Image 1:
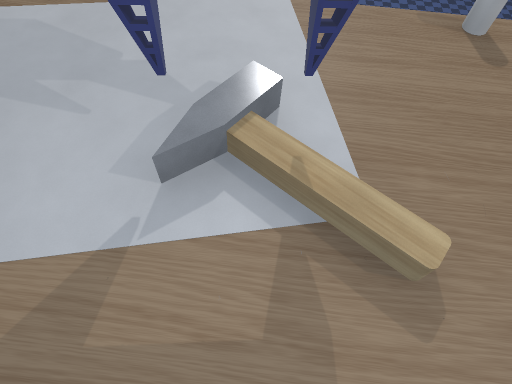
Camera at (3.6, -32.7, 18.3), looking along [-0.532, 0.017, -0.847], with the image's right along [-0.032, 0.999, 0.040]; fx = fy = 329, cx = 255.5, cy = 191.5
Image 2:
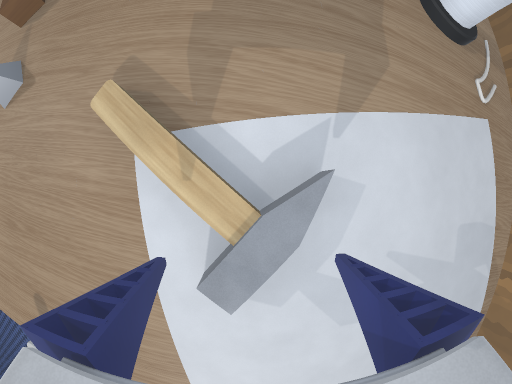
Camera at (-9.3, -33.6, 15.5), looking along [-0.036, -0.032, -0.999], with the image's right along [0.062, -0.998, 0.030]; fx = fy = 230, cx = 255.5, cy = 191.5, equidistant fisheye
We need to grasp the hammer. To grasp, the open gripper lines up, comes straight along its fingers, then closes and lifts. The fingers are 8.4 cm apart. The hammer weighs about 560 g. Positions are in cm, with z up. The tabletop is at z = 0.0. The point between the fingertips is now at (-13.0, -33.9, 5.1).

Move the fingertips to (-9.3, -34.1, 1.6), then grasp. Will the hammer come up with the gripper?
No

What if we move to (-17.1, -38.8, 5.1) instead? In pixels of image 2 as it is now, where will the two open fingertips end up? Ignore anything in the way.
(258, 336) and (394, 315)

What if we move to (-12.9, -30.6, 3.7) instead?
(123, 243) and (267, 246)

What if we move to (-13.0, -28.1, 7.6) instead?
(48, 256) and (206, 273)

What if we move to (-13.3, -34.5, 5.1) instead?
(177, 267) and (345, 261)

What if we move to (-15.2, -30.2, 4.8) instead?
(111, 285) and (257, 294)

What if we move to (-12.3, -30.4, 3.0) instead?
(125, 230) and (263, 232)

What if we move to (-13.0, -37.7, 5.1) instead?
(242, 268) and (395, 255)

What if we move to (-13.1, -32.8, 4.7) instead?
(148, 257) and (312, 256)
